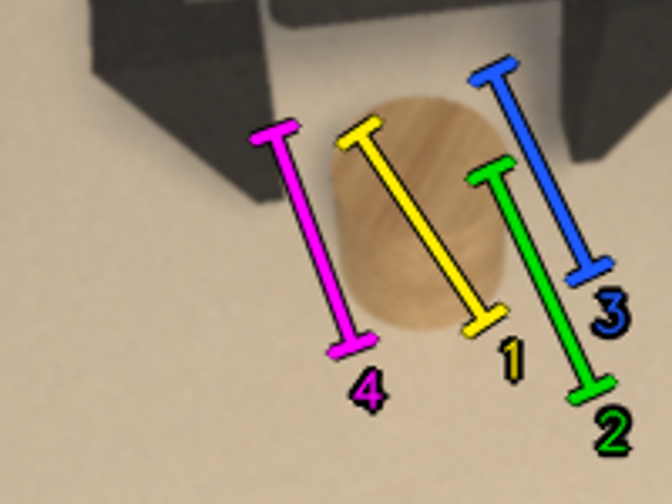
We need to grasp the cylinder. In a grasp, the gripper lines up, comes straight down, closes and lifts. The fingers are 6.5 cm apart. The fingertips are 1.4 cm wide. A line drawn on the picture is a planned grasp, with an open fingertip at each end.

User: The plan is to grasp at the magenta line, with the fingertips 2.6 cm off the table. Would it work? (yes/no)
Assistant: no
